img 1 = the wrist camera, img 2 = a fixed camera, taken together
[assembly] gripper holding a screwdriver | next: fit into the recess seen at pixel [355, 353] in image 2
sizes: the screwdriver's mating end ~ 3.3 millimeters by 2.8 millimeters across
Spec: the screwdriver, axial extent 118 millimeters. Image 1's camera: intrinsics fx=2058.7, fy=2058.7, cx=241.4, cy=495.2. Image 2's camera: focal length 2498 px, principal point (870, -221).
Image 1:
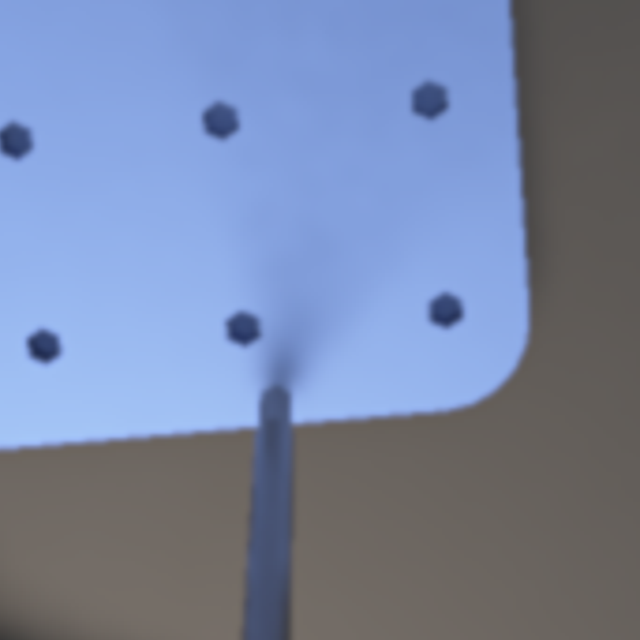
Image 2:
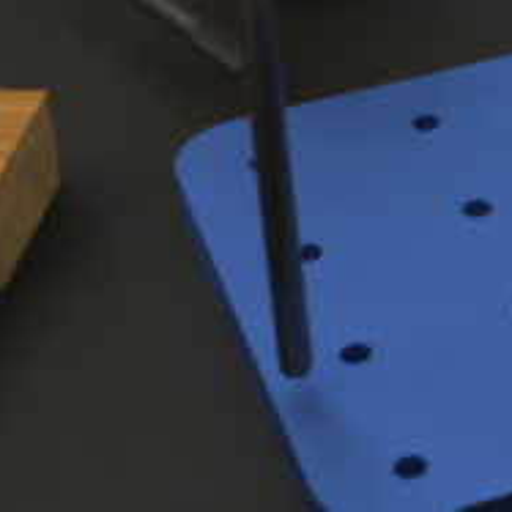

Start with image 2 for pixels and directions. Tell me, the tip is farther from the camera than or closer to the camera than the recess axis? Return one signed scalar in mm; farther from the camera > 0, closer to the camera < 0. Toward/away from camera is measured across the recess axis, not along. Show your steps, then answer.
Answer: Image 2: tip at (296, 369), recess at (355, 353)
Image 1: tip at (275, 400), recess at (243, 328)
Let g be the gap along the axis, d the offset away from image 2's camera, and s the offset to the right in image 2
s ≈ -5.6 mm
In image 2 it looks -0.8 mm out along the axis: 0.78 g + 0.62 d + 0.01 s = -0.8
In image 1 it looks 4.1 mm across the axis (right is positive): -1.0 d - 0.09 s = 4.1
Solving: g = 1.9 mm, d = -3.6 mm
Answer: -3.6
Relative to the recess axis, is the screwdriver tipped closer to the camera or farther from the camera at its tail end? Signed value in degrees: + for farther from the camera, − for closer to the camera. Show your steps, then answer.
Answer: If it were straight, the screwdriver would be seen about 52° from end-on
It's seen about 50° from end-on
Its tail end leans 52 - 50 = 2° closer to the camera, so its tip points farther from the camera
Answer: -2
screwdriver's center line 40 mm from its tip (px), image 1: (269, 572)
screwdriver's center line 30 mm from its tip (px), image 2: (266, 110)
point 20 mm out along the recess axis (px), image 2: (341, 183)
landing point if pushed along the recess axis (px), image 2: (298, 385)
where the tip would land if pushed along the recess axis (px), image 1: (276, 394)
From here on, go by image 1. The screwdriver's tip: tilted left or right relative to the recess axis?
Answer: left
